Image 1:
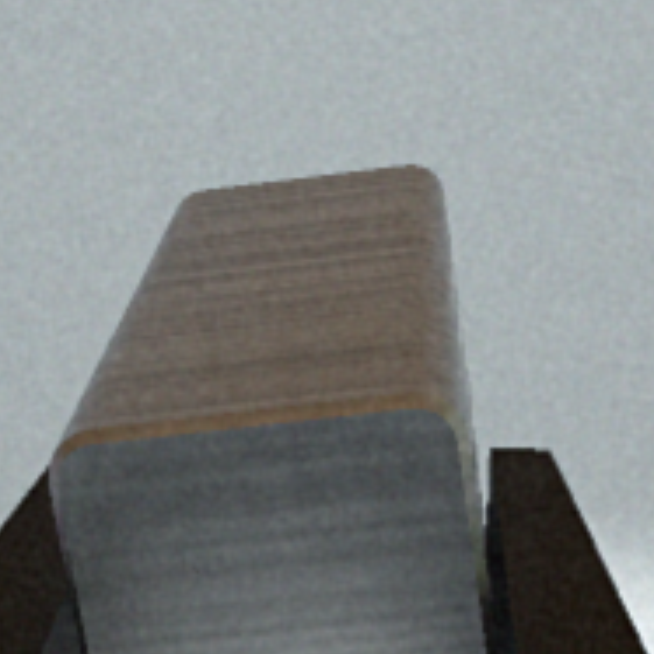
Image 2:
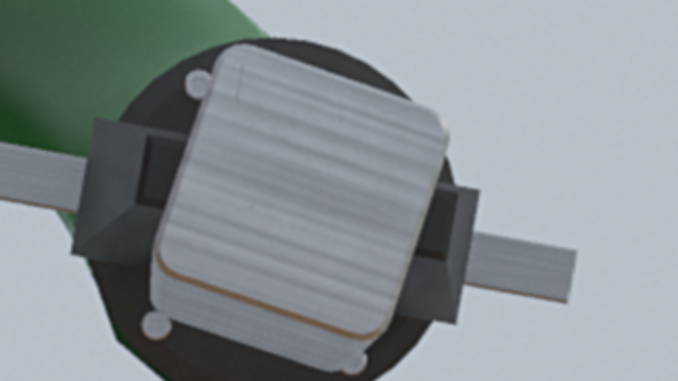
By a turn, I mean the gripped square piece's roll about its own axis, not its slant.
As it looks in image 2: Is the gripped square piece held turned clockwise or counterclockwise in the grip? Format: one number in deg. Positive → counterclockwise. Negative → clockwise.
-9

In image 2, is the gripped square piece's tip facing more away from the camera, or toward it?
toward

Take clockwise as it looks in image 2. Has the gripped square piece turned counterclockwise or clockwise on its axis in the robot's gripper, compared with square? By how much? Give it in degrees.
9° clockwise
